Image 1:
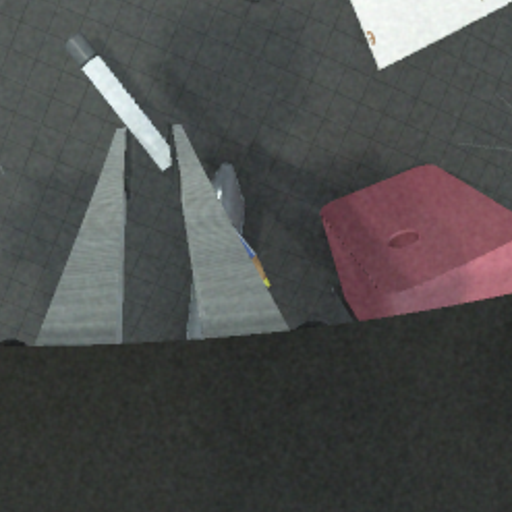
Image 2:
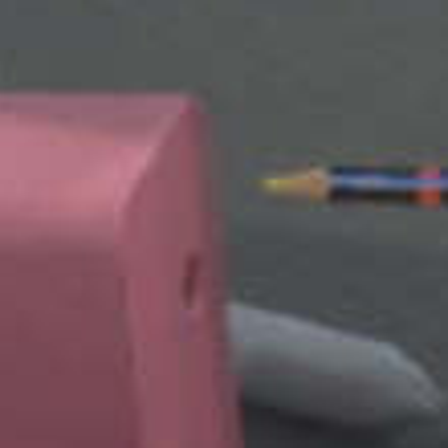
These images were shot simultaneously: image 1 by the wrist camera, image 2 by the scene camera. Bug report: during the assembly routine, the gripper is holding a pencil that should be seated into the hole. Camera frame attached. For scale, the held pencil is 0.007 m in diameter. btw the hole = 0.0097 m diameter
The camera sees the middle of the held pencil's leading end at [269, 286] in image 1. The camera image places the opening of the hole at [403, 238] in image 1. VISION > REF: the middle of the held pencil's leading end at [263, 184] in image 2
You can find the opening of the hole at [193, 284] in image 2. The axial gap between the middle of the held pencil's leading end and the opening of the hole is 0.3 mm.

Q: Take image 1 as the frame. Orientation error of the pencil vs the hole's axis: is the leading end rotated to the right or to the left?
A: right

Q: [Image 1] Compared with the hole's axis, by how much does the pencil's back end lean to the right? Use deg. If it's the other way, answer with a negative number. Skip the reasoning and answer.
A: -20

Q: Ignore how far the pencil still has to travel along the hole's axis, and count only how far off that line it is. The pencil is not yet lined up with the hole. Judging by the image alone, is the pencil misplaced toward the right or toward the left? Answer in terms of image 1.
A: Toward the left

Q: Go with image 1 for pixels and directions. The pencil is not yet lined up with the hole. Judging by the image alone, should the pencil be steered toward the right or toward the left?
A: Toward the right

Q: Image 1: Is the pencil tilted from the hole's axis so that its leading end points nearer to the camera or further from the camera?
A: nearer

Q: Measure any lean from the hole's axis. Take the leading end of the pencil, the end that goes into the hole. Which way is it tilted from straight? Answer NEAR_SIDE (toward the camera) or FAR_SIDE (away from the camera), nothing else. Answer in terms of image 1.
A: NEAR_SIDE

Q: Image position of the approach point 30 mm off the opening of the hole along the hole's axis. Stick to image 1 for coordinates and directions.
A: [380, 150]

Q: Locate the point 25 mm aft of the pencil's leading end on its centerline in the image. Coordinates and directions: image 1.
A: [219, 224]

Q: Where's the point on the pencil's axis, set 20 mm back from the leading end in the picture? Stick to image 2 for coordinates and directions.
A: [376, 186]

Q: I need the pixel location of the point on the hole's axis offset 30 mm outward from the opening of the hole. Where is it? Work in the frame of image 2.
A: [373, 288]

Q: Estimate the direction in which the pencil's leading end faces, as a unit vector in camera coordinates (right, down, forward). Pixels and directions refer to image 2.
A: [-0.98, -0.02, -0.19]

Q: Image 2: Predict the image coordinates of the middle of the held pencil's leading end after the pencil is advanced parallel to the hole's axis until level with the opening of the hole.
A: [261, 184]

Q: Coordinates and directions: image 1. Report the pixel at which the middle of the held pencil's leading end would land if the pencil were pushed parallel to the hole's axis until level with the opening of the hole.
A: [269, 286]

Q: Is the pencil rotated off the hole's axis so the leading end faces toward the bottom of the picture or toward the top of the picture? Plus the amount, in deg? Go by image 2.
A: 1 degree down

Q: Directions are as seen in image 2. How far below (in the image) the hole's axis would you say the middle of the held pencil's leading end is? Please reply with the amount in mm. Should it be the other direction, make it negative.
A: -17

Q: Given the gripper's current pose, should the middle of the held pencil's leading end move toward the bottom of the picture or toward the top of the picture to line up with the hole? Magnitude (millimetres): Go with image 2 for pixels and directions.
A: 17 mm down
